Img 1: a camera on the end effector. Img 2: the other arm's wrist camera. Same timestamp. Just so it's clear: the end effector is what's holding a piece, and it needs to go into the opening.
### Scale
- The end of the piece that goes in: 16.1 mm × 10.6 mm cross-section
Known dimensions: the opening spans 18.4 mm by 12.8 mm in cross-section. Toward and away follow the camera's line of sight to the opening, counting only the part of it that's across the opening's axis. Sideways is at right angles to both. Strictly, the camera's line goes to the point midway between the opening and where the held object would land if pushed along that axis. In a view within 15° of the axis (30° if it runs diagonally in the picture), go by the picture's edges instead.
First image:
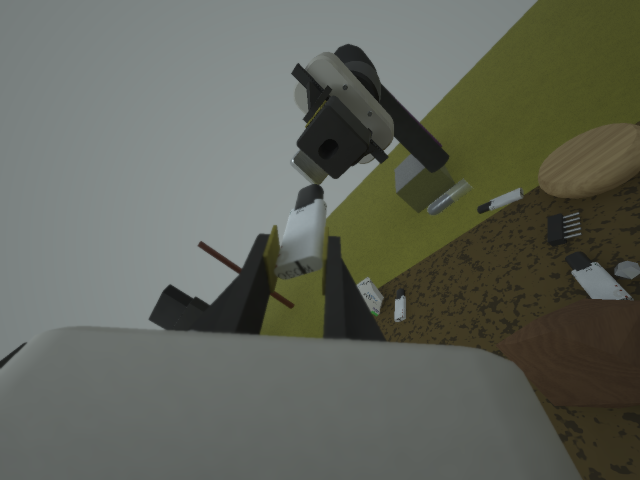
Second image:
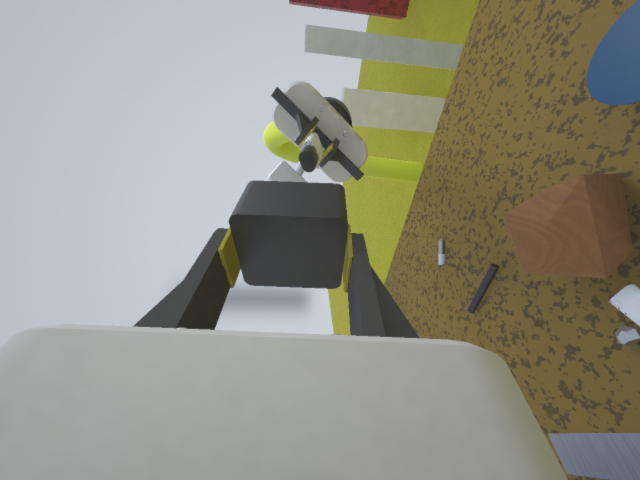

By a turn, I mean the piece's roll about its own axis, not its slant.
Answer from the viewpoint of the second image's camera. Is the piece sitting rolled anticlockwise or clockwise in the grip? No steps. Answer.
Clockwise

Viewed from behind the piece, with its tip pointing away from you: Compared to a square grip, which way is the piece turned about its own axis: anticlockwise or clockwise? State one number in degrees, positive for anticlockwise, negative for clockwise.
26

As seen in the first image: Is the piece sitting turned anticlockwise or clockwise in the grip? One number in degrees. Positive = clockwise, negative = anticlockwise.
-26

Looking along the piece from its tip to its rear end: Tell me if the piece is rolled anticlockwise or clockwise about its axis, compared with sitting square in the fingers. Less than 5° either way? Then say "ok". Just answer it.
Clockwise

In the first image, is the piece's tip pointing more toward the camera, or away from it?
Away
